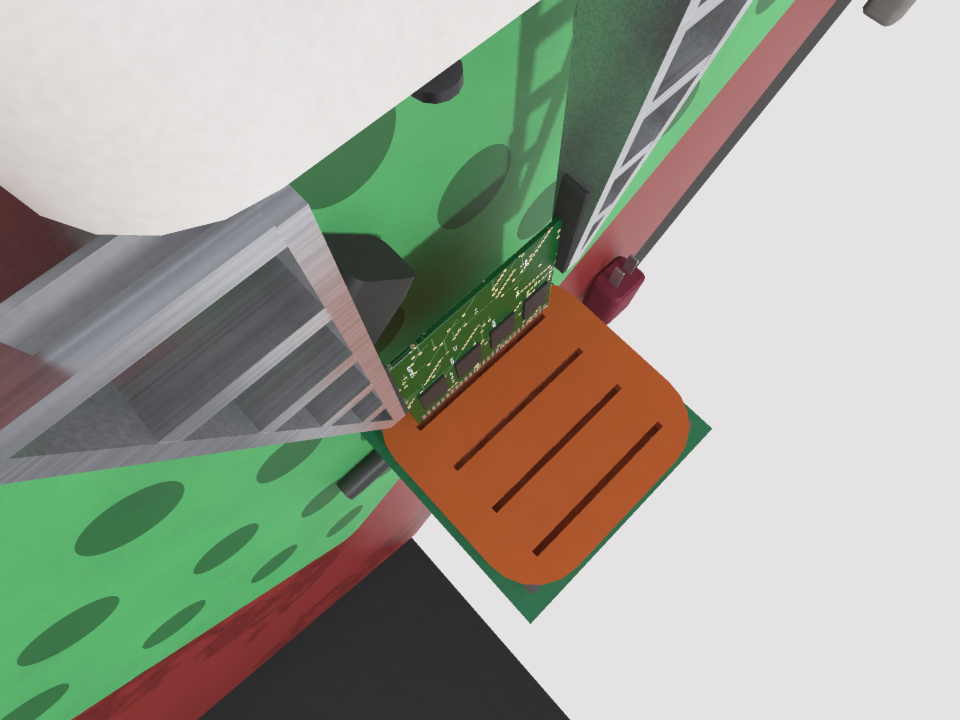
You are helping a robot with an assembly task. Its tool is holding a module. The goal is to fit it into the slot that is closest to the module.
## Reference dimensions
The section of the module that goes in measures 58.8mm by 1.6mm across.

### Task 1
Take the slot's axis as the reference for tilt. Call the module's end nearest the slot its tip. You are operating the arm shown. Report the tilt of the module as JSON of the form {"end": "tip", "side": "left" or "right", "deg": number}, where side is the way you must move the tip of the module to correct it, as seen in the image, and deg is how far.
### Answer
{"end": "tip", "side": "left", "deg": 3}
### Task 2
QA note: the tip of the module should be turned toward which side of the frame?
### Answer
Left
